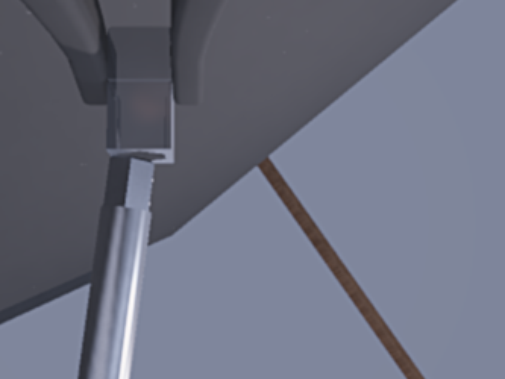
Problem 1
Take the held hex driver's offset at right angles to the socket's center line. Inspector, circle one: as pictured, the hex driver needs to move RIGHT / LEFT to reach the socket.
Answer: Right

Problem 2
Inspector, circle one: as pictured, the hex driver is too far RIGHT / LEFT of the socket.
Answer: Left

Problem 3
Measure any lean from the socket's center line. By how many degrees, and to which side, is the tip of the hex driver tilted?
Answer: 7° to the right

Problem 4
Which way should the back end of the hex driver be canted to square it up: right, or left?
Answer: It should be canted right.

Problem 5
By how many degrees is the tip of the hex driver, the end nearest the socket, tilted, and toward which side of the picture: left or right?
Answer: 7° to the right
